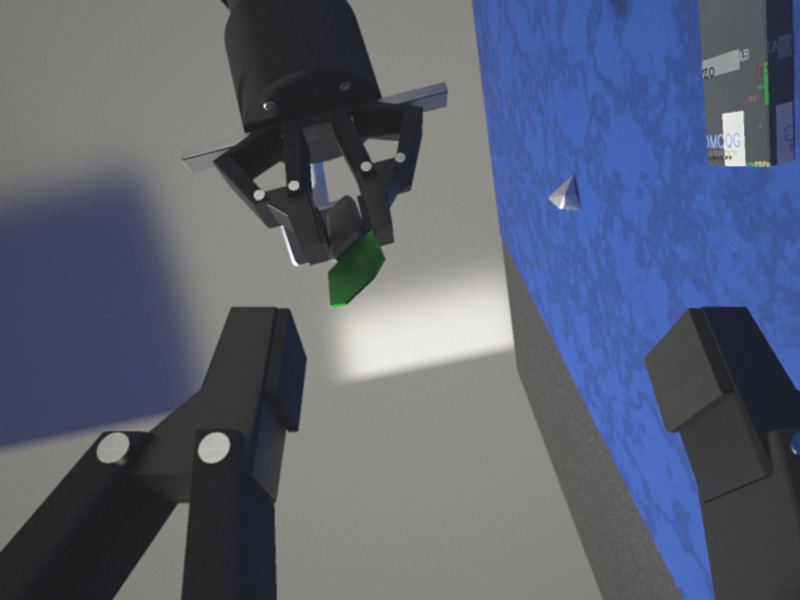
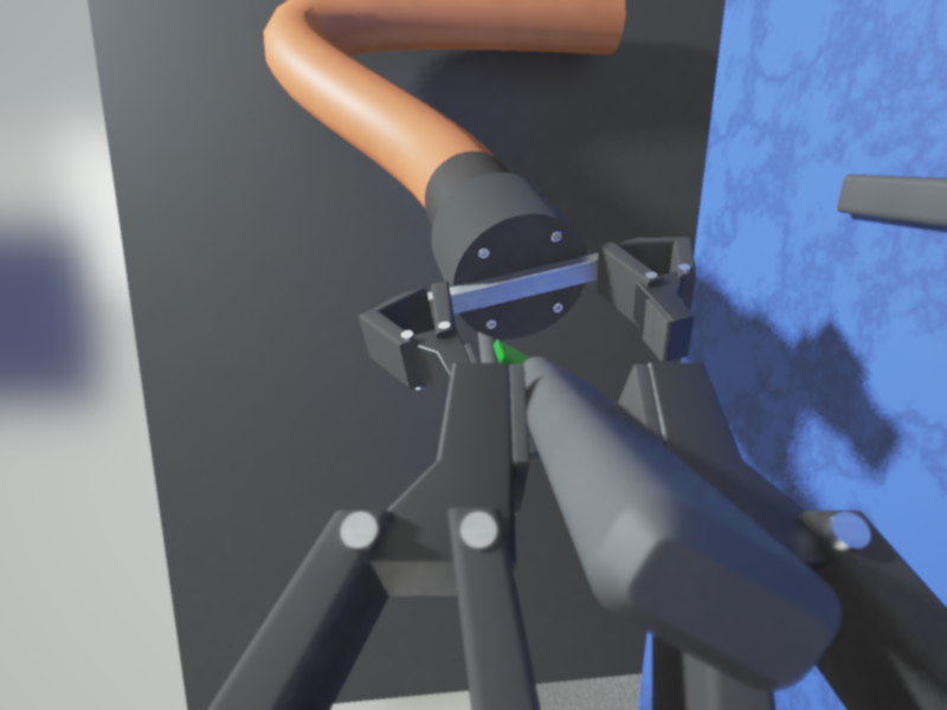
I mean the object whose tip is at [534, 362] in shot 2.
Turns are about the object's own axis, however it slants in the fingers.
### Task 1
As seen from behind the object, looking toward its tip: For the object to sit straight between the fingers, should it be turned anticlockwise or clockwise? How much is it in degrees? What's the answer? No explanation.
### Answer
30 degrees anticlockwise
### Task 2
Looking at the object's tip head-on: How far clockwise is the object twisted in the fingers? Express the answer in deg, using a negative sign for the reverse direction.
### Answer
-30
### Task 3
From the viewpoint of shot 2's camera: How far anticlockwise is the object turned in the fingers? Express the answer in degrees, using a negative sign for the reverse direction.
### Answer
-30
